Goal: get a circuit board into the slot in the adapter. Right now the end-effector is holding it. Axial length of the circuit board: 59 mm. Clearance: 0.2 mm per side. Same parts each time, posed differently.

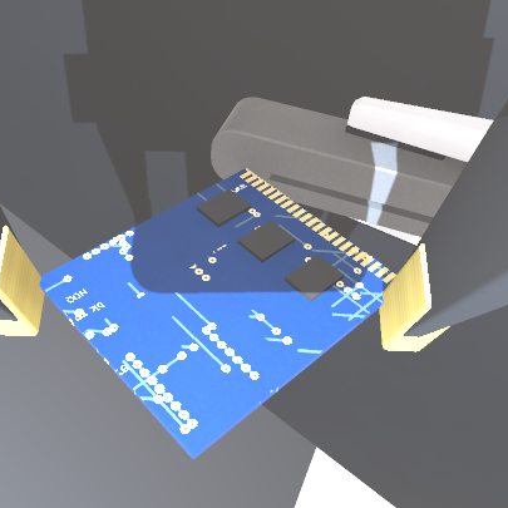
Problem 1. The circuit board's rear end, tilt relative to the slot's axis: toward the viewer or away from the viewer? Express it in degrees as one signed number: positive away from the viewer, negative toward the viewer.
0

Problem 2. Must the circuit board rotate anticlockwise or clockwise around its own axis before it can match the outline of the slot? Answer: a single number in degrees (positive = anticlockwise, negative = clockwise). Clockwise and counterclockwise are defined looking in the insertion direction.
0

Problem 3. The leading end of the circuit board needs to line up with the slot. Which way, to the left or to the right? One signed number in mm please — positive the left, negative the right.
-9.0

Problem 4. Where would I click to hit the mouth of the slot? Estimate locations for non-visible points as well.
x=367, y=203

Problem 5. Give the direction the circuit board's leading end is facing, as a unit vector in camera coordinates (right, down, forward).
[0.74, -0.49, 0.45]

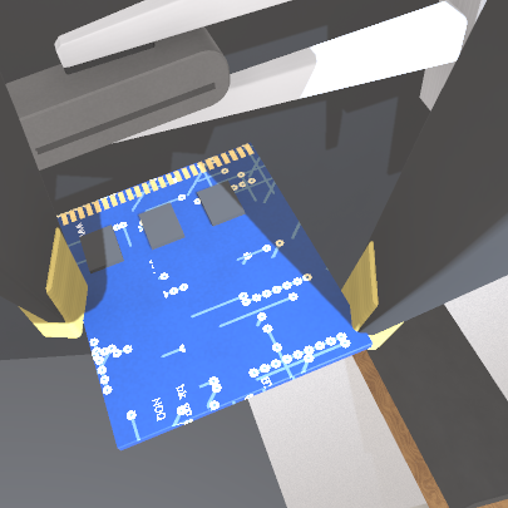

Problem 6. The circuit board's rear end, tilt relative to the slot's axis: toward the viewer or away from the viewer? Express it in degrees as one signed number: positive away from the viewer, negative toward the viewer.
0

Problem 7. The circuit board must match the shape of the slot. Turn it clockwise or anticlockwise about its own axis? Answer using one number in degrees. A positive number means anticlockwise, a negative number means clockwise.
0

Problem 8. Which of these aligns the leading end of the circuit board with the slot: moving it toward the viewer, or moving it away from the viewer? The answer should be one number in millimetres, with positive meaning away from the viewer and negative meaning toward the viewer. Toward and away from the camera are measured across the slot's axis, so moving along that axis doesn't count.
0.0

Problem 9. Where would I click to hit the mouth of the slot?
x=127, y=118

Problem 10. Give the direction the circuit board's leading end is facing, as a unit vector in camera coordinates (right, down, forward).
[-0.35, -0.77, 0.53]

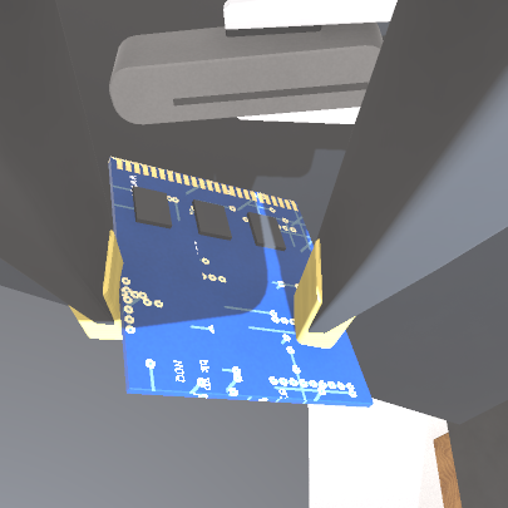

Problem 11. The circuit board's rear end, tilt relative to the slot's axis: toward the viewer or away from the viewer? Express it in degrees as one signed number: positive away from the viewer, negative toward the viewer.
-1

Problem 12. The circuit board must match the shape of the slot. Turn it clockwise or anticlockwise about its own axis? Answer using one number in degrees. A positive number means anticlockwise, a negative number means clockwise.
31

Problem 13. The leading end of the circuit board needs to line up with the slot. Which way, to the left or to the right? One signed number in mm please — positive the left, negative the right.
-14.9

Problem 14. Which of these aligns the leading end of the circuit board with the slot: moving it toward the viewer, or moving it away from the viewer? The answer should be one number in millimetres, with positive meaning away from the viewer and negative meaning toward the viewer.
-8.6

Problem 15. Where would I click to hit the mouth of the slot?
x=269, y=94

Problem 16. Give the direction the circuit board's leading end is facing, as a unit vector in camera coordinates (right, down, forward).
[-0.17, -0.78, 0.60]

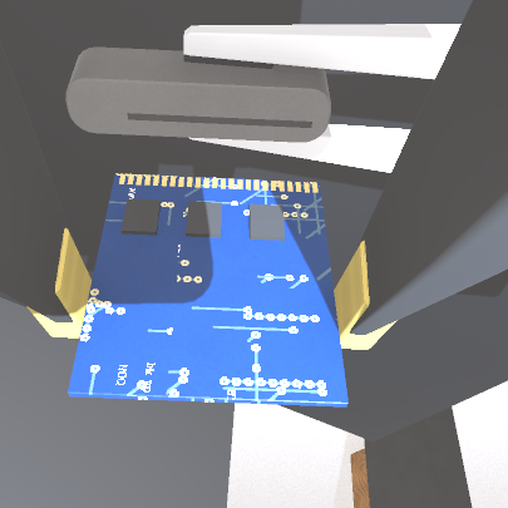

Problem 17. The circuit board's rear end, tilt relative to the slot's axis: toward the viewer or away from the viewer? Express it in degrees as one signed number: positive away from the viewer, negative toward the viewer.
0

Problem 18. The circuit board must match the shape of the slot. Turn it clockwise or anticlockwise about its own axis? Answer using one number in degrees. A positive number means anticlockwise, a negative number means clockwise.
0

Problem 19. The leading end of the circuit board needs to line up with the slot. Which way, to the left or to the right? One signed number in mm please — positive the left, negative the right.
0.0

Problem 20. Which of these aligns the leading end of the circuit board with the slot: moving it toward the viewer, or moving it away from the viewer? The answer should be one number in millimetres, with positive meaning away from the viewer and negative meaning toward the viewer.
0.0

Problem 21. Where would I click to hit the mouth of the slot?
x=220, y=120

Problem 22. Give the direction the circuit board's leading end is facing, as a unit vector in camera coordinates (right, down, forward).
[0.02, -0.79, 0.61]

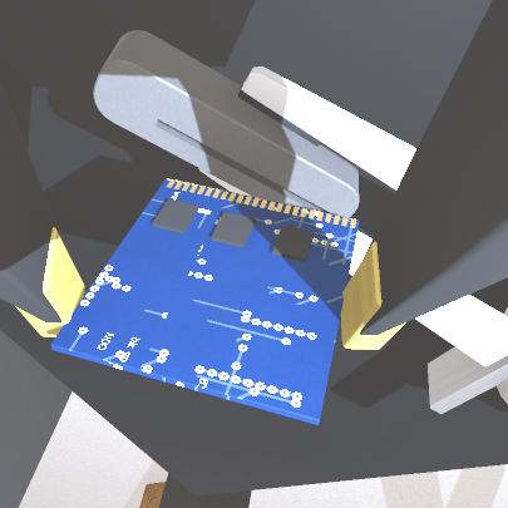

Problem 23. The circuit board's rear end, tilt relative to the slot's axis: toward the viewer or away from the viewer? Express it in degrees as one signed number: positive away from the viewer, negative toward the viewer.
-4

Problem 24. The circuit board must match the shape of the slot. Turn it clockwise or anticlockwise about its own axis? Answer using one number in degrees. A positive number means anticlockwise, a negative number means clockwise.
-25

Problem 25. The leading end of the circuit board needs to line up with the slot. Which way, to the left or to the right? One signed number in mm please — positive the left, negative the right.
4.2

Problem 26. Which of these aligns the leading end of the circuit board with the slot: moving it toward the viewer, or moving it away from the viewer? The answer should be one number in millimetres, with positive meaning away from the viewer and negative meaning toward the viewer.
-4.7

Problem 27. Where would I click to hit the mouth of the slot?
x=247, y=171

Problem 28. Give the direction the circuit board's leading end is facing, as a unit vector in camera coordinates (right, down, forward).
[0.29, -0.67, 0.69]

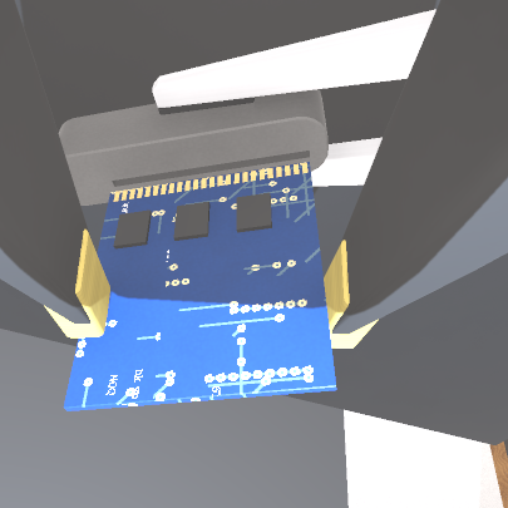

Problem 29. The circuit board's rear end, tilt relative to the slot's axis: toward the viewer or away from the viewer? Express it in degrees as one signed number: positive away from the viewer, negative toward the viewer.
0

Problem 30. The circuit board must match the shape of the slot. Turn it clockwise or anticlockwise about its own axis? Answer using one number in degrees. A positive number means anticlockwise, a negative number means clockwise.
0

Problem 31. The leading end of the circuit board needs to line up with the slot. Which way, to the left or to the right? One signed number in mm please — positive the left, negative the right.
0.0

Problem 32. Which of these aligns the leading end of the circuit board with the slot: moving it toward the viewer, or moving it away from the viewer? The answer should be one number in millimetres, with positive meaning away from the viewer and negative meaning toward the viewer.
0.0

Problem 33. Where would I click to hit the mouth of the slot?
x=208, y=169

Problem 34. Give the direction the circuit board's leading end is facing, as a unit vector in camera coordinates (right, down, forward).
[0.02, -0.79, 0.61]

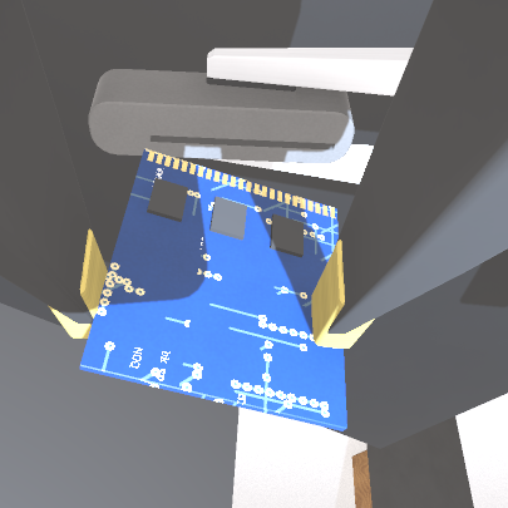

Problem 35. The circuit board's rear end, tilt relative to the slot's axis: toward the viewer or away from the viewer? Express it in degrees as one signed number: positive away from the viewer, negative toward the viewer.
0

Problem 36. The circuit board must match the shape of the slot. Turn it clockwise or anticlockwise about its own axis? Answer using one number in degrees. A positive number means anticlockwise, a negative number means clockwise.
15

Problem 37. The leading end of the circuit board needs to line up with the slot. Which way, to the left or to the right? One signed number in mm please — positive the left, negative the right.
0.1

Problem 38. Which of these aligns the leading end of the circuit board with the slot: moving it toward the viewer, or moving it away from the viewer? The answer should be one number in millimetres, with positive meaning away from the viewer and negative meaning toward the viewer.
3.3

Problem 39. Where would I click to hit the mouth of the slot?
x=242, y=142

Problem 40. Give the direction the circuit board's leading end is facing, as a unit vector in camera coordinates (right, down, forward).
[0.10, -0.79, 0.61]
